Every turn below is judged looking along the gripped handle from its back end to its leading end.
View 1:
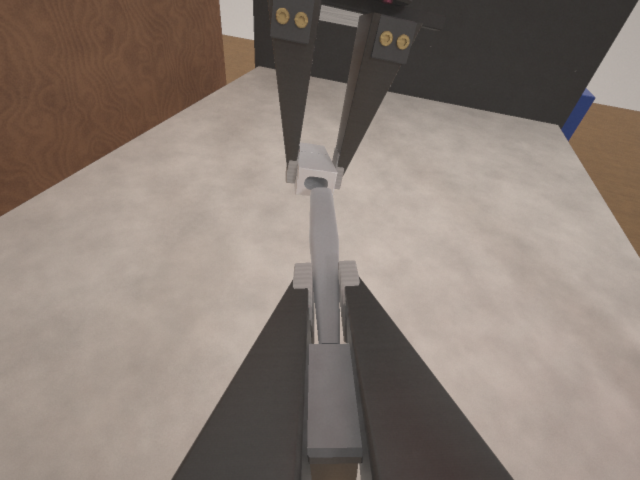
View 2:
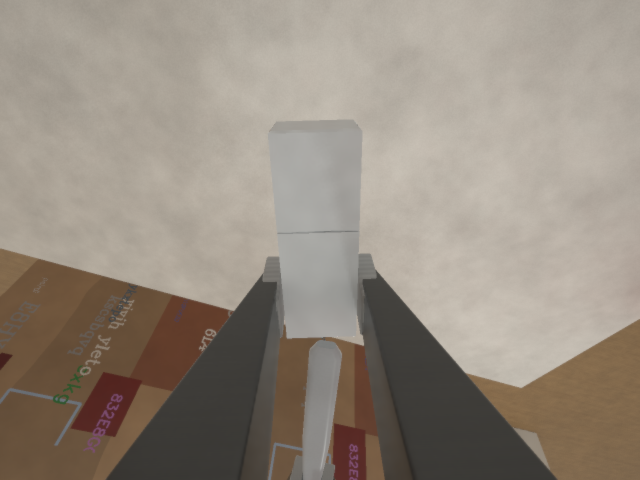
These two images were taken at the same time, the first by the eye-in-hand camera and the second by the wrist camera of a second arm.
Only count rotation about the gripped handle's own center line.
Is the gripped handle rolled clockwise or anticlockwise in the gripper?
Clockwise
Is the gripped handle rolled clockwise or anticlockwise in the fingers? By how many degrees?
3.5° clockwise
